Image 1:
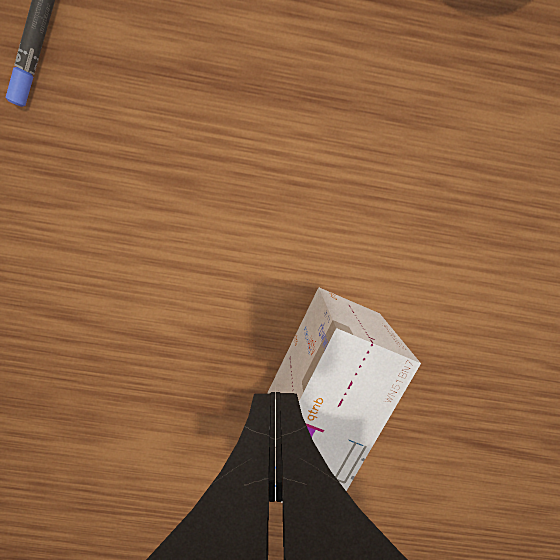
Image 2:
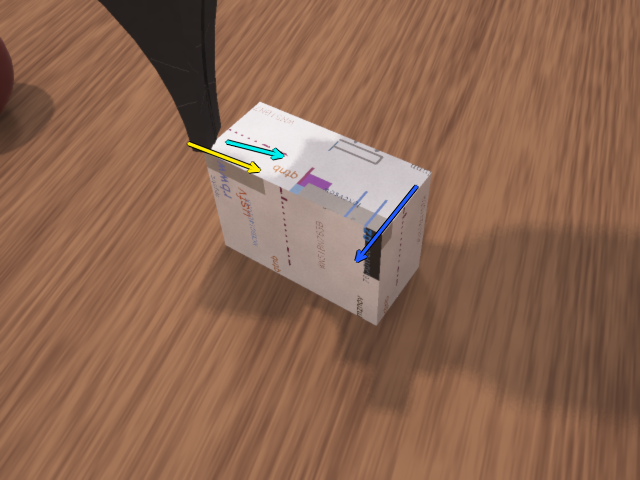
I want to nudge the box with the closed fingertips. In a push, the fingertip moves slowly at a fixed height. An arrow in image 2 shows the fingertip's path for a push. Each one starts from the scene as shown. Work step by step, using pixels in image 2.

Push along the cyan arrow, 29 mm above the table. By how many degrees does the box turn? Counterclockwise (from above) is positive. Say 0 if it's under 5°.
Center of mass: (317, 212)
Path: (227, 142) to (281, 155)
Looking along the push, its line passes 25 mm left of the center of mass.
Pushing on the left turns it clockwise.
Answer: -8

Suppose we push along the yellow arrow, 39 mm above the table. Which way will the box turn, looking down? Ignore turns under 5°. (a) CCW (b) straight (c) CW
Center of mass: (317, 212)
Path: (189, 143) to (258, 170)
The line of the push goes through the center of mass.
That leaves almost no lever to turn it.
Answer: b
